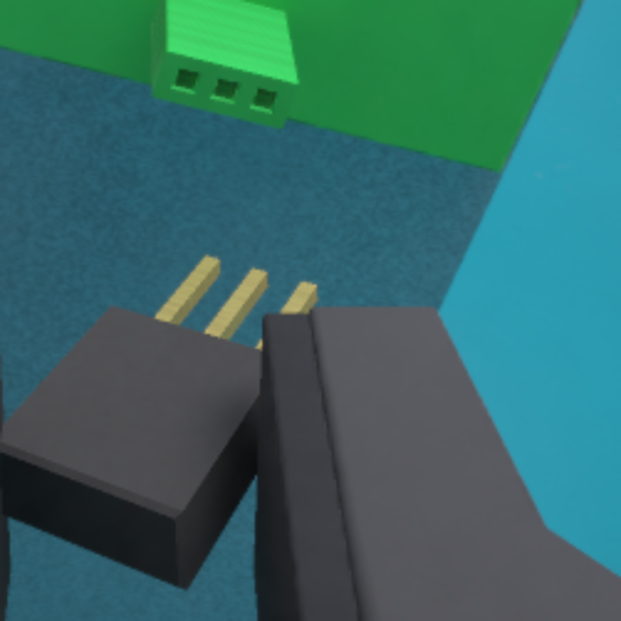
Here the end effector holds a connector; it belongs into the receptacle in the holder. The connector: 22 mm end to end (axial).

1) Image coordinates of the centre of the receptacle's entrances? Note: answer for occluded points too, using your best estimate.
(225, 90)
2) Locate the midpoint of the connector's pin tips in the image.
(260, 277)
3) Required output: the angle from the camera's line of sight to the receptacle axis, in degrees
35
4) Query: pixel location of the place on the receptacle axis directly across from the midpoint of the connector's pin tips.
(244, 298)
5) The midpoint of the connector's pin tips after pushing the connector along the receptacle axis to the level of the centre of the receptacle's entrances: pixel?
(237, 73)
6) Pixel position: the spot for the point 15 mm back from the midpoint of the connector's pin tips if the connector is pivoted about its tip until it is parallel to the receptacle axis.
(282, 477)
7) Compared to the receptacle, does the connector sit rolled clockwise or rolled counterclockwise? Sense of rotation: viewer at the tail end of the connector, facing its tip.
counterclockwise
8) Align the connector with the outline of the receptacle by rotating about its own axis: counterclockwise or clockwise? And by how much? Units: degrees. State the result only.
22° clockwise
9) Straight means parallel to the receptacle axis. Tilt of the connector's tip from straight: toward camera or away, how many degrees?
Away, 11°
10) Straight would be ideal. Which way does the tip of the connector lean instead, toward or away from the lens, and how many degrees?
Away from the lens, 11°
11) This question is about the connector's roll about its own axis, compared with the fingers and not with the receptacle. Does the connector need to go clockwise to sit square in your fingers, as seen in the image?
Yes
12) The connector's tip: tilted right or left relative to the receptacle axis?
right
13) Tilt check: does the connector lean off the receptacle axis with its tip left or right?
right
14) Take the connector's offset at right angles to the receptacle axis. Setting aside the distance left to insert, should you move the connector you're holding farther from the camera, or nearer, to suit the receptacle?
Farther
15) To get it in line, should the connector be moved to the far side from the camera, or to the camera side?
To the far side from the camera, 1.6 mm.
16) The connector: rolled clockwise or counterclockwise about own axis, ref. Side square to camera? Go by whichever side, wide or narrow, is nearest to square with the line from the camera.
counterclockwise
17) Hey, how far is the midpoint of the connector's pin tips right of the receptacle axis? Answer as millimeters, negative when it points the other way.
1.2
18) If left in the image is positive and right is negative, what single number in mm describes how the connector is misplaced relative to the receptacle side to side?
-1.2 mm
